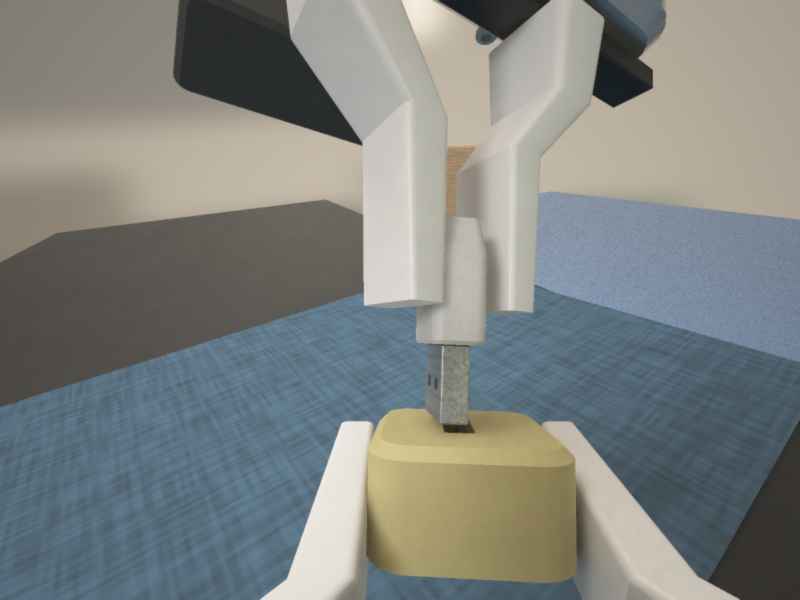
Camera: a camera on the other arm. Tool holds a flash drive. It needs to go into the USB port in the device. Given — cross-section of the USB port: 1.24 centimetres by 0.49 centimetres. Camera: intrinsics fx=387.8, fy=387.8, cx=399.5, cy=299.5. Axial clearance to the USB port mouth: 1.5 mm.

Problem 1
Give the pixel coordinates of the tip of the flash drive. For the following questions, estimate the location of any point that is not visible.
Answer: (444, 417)
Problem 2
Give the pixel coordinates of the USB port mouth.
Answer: (456, 423)
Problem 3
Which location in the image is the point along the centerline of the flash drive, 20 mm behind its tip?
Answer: (448, 297)
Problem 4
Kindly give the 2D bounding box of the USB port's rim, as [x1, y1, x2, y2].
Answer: [440, 414, 476, 433]
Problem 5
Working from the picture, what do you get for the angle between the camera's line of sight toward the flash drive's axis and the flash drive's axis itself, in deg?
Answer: 80
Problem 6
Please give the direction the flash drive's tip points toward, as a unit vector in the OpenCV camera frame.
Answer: [-0.04, 0.99, -0.11]
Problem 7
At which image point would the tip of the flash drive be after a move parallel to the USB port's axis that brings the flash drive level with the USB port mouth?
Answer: (444, 426)
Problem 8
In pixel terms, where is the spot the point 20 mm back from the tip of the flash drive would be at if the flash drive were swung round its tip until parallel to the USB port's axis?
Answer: (446, 296)
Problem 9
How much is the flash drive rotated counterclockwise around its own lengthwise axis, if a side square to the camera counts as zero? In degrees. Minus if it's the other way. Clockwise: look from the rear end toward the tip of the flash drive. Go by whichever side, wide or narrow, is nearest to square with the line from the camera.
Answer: 14
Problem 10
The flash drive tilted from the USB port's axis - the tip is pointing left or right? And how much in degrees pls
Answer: 1 degree left
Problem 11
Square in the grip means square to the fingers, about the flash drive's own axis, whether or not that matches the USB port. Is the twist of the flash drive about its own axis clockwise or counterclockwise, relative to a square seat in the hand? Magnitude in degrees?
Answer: 25 degrees clockwise
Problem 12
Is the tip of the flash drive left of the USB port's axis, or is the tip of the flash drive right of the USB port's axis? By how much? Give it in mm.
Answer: 1.9 mm left
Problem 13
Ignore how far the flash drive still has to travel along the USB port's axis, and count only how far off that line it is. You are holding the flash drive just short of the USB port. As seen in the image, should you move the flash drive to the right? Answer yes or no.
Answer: Yes
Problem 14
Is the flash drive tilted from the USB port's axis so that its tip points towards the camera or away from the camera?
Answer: Towards
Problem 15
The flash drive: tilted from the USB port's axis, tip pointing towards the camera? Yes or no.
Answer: Yes
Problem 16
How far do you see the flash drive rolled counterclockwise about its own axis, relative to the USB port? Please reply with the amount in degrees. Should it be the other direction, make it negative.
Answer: 10
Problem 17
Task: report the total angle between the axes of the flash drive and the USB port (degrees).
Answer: 2
